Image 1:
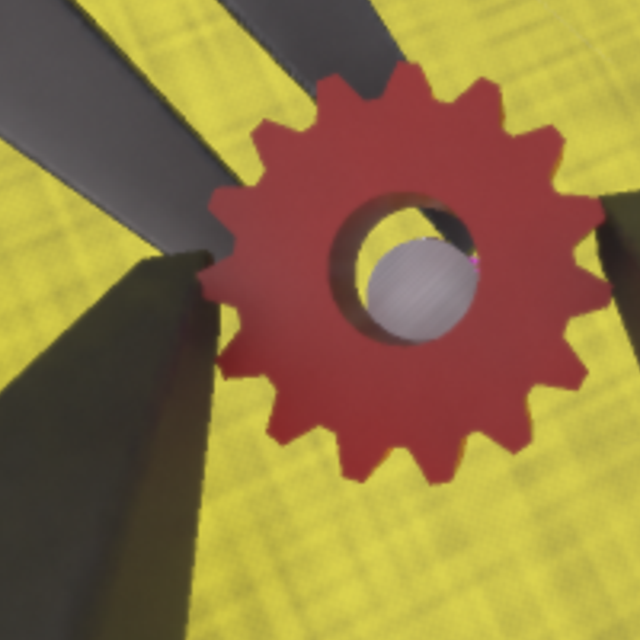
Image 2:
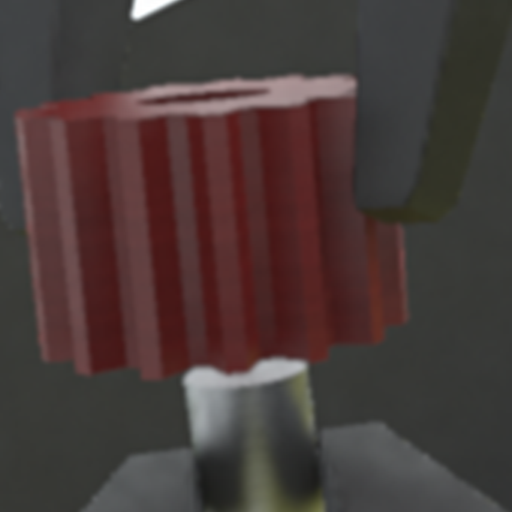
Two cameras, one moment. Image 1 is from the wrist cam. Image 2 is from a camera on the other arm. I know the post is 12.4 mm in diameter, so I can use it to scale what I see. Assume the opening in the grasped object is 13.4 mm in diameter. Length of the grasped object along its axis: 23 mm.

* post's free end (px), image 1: (424, 298)
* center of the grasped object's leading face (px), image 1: (421, 273)
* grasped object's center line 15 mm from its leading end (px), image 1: (409, 270)
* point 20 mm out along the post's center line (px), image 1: (420, 296)
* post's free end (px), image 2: (245, 370)
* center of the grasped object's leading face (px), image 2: (224, 326)
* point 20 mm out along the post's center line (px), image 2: (220, 176)
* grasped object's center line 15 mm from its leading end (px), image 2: (211, 178)
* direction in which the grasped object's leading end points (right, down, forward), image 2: [0.08, 0.99, 0.14]
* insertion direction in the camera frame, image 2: [0.12, 0.99, 0.11]
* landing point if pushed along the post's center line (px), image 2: (231, 377)
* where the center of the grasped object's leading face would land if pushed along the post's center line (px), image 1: (422, 274)
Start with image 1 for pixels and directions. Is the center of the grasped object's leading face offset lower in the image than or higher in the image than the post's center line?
higher
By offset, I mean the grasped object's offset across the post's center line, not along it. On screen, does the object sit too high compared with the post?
Yes
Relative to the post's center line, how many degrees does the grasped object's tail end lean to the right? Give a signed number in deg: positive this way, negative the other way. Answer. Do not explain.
-3
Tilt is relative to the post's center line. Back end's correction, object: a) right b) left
a
